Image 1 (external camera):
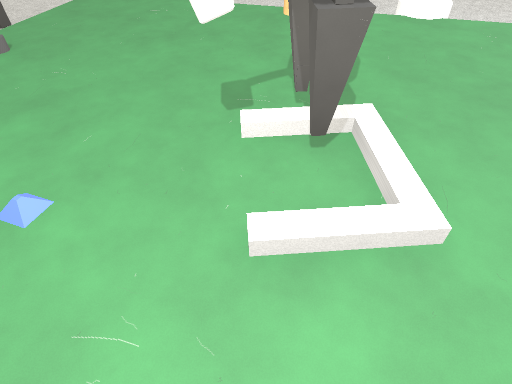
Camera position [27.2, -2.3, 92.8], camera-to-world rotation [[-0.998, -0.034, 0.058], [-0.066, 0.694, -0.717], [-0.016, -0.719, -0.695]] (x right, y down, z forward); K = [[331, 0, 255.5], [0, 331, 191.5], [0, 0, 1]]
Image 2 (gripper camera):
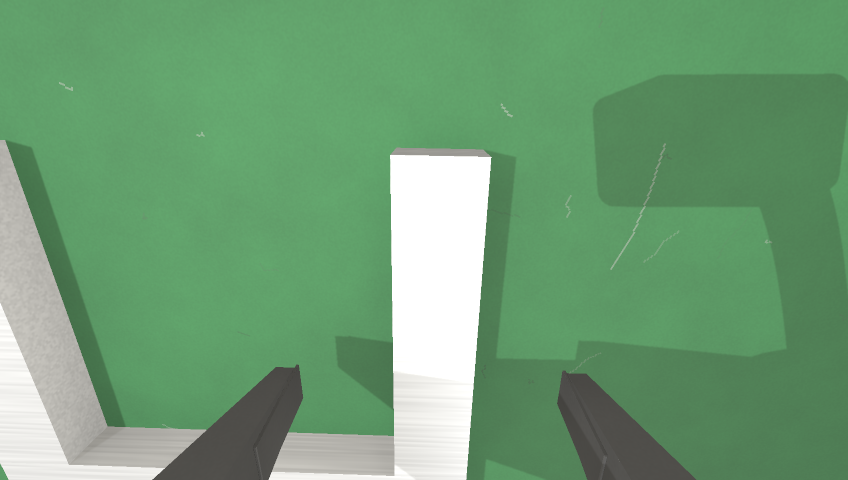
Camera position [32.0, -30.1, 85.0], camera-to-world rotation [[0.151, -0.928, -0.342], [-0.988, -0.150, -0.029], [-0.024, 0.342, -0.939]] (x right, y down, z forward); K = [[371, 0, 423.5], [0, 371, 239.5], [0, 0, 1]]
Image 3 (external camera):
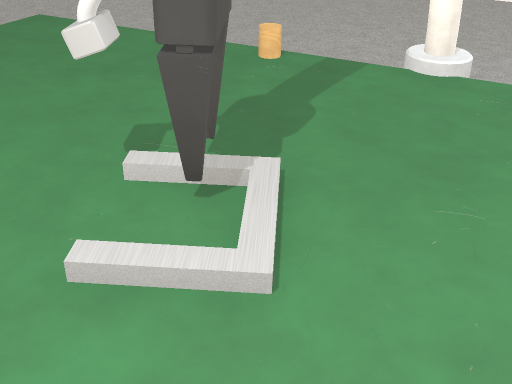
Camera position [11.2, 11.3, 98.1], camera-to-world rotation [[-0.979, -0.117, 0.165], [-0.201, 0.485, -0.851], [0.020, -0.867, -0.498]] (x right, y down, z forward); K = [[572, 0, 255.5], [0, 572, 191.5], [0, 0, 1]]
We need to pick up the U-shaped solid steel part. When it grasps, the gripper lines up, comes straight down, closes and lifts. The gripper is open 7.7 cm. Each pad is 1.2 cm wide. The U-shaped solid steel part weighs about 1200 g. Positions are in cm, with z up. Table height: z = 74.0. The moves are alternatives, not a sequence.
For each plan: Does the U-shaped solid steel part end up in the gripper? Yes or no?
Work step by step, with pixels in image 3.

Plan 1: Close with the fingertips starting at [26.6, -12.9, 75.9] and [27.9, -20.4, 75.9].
Open fingertips: [76, 286] and [109, 217]
Their height above the table: 1.9 cm
Way in: clear.
Between the pads: nothing. They close 0.3 cm short of it.
Answer: No

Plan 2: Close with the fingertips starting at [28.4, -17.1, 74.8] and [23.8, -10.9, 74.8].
Open fingertips: [83, 256] and [108, 330]
Their height above the table: 0.8 cm
Way in: a finger hits the U-shaped solid steel part at [91, 244].
Answer: No
